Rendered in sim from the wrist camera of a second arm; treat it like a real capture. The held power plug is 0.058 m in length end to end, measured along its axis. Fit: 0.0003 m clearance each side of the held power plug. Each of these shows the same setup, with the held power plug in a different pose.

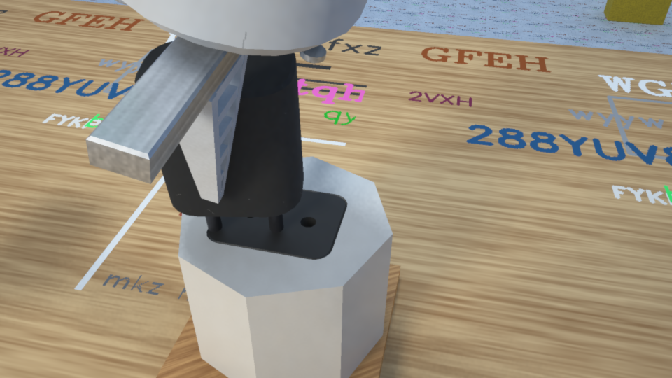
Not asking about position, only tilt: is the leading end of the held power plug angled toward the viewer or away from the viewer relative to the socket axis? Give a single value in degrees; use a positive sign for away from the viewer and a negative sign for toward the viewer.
+6.0
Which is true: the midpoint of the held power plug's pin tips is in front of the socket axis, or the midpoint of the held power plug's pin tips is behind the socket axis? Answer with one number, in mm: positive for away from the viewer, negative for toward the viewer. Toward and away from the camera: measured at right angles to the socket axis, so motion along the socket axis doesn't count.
-4.2
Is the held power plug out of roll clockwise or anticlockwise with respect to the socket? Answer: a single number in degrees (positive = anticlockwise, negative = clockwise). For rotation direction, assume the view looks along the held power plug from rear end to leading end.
+11.9
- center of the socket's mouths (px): (279, 217)
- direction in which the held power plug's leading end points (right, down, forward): [0.01, 0.72, 0.69]

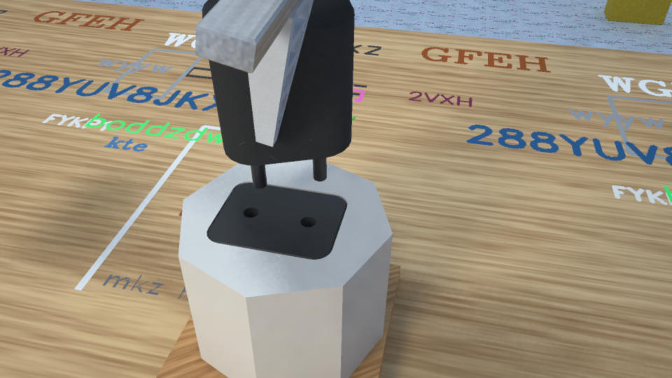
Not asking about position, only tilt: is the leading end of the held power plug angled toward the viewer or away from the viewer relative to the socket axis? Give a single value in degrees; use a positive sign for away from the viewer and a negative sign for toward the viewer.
+4.5
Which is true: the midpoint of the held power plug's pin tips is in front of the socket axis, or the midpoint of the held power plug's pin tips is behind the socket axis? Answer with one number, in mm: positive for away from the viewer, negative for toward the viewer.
+5.9
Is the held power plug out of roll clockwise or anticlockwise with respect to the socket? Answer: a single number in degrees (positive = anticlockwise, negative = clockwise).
+23.6
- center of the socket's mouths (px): (279, 217)
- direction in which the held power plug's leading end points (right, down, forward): [0.00, 0.74, 0.67]

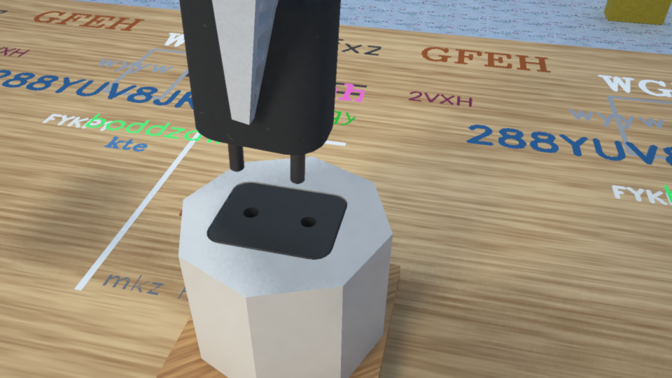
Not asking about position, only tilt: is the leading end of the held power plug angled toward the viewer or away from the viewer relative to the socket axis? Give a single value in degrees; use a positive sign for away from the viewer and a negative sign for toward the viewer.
+2.3
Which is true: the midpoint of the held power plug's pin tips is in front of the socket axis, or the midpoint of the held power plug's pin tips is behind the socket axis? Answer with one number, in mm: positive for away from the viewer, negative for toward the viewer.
+0.6
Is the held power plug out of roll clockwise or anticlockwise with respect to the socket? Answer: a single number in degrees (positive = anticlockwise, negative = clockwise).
-0.8
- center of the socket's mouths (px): (279, 217)
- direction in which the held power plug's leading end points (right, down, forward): [-0.05, 0.77, 0.64]

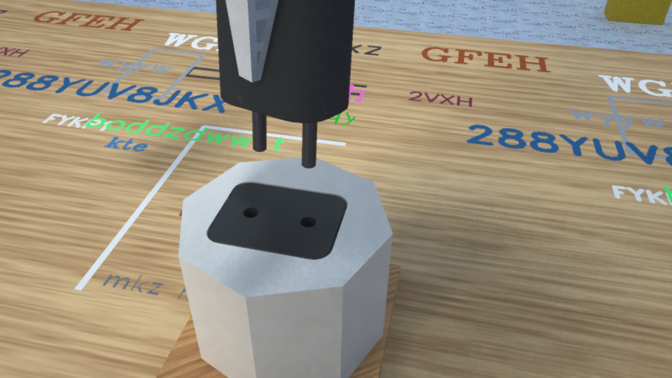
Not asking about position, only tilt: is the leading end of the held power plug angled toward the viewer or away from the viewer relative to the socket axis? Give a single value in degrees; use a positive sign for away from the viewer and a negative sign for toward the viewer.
-10.2
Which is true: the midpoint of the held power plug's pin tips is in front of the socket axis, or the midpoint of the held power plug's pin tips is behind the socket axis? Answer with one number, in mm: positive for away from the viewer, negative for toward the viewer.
+6.2
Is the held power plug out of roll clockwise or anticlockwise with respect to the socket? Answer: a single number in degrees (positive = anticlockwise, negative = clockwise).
-20.6
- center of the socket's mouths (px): (279, 217)
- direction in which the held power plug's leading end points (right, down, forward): [-0.05, 0.89, 0.45]

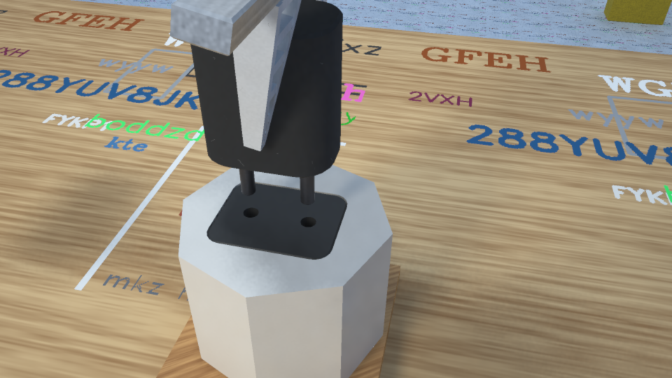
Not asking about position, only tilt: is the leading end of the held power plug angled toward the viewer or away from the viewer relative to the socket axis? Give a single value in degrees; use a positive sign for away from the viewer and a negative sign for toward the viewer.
0.0
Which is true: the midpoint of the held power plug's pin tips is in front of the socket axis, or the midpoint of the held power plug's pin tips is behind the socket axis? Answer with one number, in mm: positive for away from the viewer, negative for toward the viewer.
0.0
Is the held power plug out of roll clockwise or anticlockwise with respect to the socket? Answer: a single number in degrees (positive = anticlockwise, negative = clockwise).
0.0
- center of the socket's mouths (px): (279, 217)
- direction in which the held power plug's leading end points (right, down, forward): [-0.01, 0.79, 0.61]

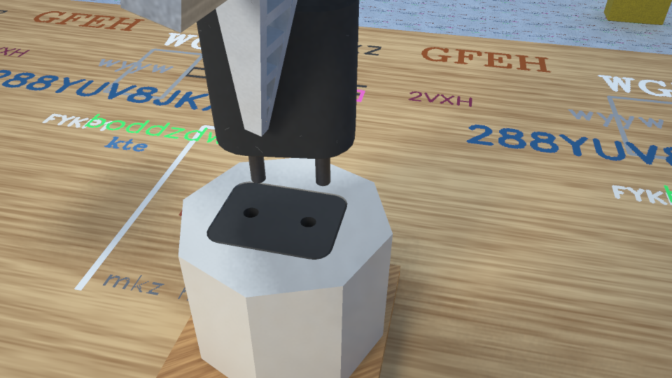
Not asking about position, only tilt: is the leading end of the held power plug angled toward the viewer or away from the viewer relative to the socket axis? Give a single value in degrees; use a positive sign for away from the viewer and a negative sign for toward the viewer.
+2.8
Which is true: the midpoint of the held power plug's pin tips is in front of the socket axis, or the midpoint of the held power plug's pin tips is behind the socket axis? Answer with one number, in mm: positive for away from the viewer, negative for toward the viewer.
-4.2
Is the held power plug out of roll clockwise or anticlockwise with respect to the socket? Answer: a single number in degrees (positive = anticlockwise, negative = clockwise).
+9.1
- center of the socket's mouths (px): (279, 217)
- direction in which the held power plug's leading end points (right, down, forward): [0.00, 0.76, 0.65]

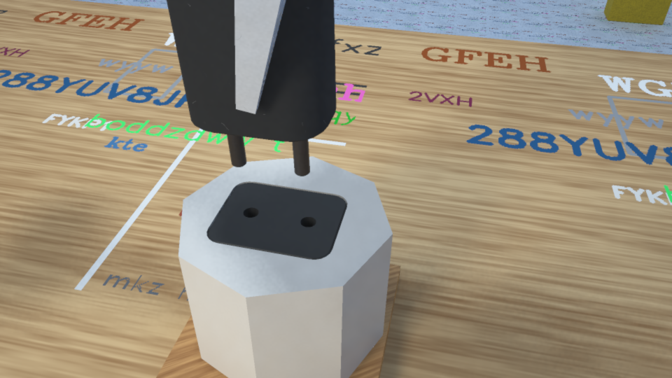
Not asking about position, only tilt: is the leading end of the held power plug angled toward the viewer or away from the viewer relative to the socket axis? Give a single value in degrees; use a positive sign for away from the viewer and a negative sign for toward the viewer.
-0.4
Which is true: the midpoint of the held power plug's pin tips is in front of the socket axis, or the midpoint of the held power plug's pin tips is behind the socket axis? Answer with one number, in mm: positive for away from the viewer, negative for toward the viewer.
-5.5
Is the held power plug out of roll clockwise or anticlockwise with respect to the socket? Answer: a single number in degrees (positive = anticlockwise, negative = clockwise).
-1.5
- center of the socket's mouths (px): (279, 217)
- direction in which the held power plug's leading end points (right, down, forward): [0.02, 0.79, 0.61]

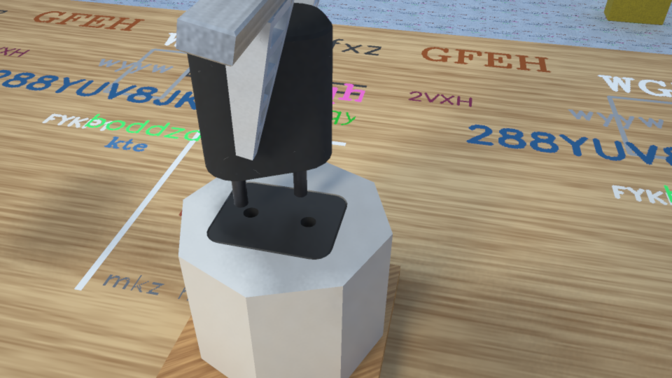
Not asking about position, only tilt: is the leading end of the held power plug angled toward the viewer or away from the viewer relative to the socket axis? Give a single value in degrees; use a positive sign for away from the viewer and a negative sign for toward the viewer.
0.0
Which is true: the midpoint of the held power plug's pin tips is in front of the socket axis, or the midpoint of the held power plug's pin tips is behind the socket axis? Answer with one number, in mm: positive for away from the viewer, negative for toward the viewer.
+3.6
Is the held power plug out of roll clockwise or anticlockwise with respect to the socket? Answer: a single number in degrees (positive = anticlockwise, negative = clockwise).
+29.5
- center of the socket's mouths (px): (279, 217)
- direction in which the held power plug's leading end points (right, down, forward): [-0.01, 0.79, 0.61]
